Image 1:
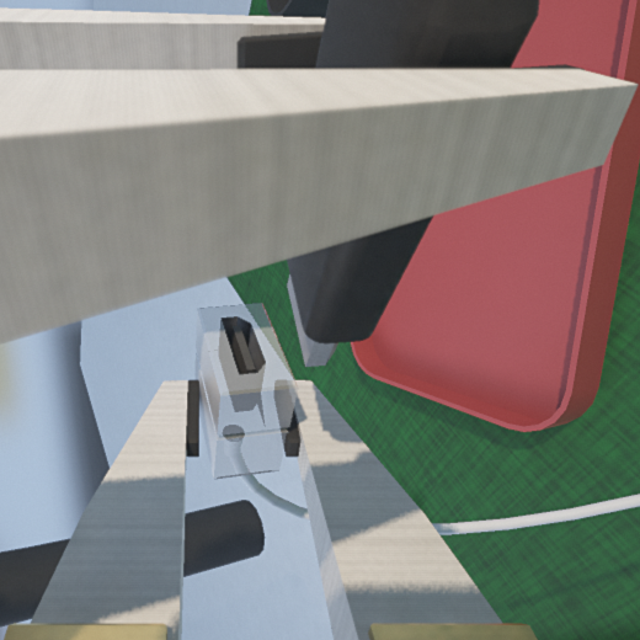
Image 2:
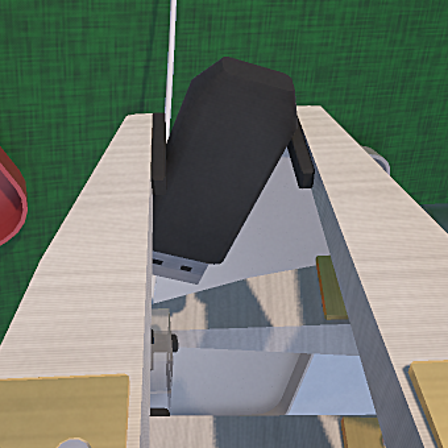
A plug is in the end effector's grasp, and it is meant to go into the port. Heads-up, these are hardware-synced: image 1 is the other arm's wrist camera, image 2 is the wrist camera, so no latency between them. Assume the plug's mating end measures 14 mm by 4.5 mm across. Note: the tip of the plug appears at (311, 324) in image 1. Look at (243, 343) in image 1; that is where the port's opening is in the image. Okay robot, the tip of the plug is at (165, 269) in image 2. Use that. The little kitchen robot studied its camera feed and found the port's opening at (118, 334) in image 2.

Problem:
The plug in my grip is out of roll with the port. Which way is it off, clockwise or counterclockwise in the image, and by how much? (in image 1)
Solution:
Clockwise, by 4°.
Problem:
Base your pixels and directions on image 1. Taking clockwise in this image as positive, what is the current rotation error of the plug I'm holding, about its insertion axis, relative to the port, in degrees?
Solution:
+4°
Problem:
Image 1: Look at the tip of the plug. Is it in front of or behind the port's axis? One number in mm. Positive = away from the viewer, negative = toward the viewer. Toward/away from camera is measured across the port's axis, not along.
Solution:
-6.6
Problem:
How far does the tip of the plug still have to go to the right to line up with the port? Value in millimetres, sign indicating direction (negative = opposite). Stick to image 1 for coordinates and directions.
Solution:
-9.7
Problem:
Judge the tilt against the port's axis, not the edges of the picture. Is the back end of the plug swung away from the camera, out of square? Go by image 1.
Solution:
No
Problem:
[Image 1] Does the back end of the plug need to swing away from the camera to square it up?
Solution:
Yes
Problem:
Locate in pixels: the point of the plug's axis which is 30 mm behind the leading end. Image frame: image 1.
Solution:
(372, 137)
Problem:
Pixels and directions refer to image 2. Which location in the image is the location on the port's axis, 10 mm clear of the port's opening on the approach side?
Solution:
(117, 301)
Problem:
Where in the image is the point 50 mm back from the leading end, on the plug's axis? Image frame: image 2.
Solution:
(257, 74)
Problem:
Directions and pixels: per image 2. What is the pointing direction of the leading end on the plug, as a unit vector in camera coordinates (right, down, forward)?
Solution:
[-0.31, 0.80, 0.52]
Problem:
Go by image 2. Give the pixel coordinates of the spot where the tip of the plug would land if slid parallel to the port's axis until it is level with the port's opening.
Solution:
(163, 306)
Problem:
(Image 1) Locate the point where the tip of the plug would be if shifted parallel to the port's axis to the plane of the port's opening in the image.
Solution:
(298, 380)
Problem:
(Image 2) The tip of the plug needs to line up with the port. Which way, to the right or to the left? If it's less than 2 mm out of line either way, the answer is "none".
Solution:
left
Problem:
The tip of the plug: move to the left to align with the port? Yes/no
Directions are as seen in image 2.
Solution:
yes
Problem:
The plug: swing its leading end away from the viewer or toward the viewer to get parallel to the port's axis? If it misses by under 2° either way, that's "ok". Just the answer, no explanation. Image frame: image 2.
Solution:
toward
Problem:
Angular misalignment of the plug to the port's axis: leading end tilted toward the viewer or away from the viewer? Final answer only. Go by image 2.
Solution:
away
